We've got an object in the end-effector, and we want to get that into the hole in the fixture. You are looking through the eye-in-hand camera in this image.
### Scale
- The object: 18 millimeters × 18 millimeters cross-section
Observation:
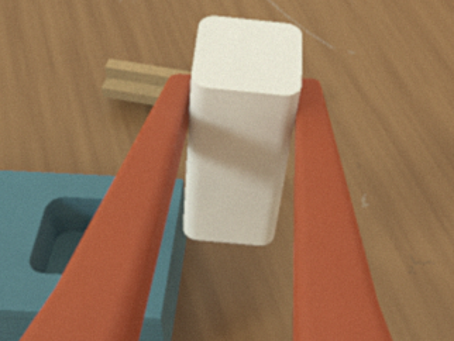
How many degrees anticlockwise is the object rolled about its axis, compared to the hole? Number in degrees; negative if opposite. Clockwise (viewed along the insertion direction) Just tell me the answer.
1

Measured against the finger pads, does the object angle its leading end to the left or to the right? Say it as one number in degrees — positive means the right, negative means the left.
-5
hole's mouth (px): (83,235)
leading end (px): (231,205)
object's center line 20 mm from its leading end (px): (238,140)
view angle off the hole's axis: 38 degrees
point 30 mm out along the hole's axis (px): (61,138)
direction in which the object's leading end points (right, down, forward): [-0.11, 0.71, 0.70]
